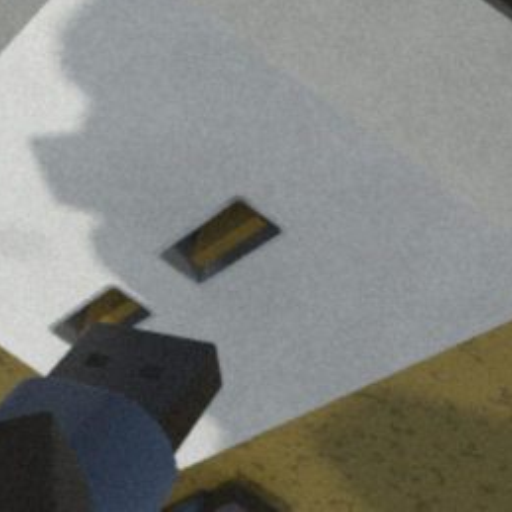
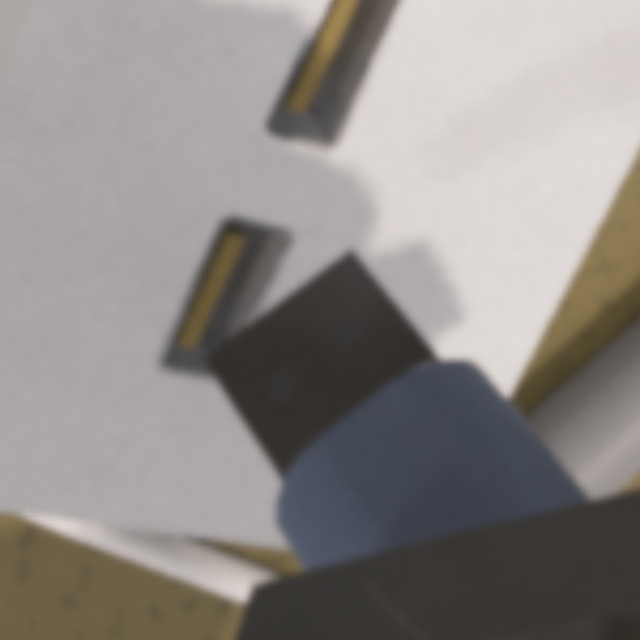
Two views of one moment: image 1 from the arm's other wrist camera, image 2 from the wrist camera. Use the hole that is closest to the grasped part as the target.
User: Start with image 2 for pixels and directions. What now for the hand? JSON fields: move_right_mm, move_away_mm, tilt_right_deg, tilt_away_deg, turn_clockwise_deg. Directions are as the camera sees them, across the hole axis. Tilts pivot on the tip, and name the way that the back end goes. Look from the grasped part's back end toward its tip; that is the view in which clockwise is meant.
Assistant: {"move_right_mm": -3.5, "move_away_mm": 3.9, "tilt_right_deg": -10, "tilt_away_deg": -16, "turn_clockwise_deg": -39}
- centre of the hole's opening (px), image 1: (218, 243)
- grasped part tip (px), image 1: (157, 351)
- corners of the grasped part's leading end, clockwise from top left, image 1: (94, 318), (217, 341), (224, 386), (102, 360)
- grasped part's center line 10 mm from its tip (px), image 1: (104, 419)
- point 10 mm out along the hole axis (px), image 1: (193, 329)
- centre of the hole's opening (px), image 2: (224, 300)
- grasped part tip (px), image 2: (287, 317)
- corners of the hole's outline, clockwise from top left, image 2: (227, 220), (289, 235), (222, 377), (159, 365)
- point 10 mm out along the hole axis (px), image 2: (255, 381)
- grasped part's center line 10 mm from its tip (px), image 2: (363, 421)
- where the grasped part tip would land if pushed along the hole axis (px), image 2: (253, 239)
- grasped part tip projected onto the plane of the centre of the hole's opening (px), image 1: (184, 265)
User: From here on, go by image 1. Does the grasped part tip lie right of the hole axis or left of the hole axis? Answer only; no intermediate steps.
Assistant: left
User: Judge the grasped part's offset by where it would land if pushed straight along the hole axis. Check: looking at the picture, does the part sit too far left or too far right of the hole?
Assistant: Too far left
